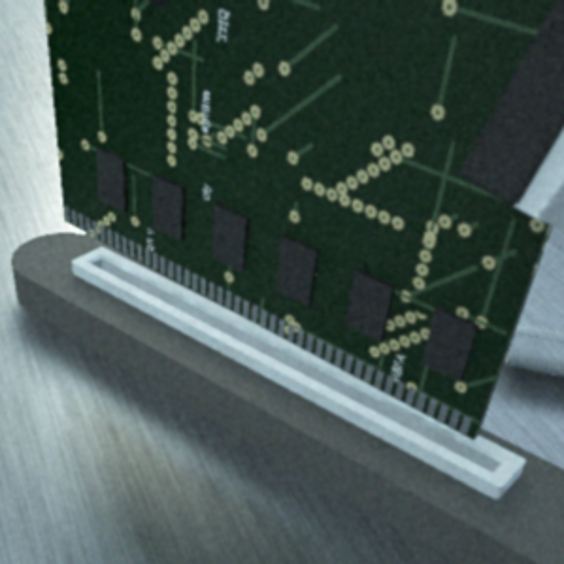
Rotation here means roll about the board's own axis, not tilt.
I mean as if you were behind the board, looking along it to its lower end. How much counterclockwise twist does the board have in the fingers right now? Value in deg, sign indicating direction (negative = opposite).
+14
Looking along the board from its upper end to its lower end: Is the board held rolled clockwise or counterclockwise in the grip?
counterclockwise
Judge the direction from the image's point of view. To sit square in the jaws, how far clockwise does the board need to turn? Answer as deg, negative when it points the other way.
+14
